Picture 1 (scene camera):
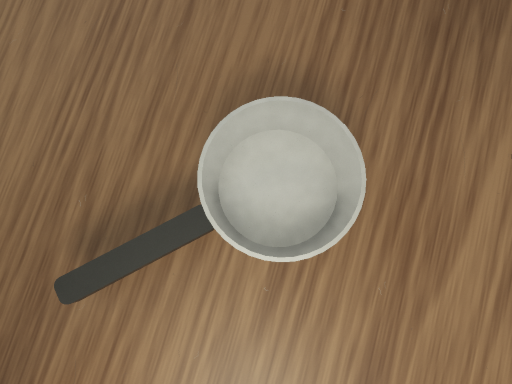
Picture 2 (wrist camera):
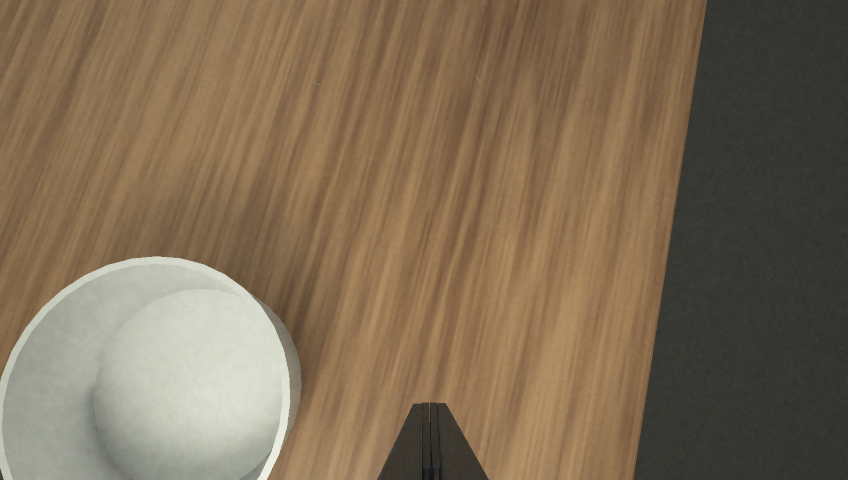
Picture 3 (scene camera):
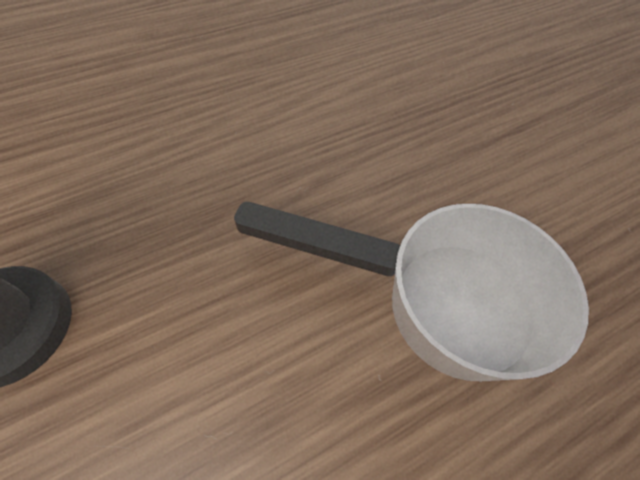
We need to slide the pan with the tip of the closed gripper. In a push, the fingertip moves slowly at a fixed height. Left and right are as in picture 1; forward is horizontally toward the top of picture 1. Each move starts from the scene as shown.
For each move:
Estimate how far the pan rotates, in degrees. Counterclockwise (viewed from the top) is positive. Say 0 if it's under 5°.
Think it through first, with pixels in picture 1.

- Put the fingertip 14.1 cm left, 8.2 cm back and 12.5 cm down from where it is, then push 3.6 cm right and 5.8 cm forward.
Center of mass: [269, 188]
Path: [263, 278] to [304, 211]
Looking along the push, its line passes 3.7 cm right of the center of mass.
Pushing on the right turns it counterclockwise.
Answer: 30

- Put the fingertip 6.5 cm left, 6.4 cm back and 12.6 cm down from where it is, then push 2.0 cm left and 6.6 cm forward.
Center of mass: [269, 188]
Path: [351, 256] to [325, 182]
Looking along the push, its line passes 5.1 cm right of the center of mass.
Pushing on the right turns it counterclockwise.
Answer: 23

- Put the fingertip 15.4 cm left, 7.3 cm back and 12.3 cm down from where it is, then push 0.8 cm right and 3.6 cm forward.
Center of mass: [269, 188]
Path: [249, 268] to [258, 225]
Looking along the push, its line passes 0.3 cm left of the center of mass.
That leaves almost no lever to turn it.
Answer: 0
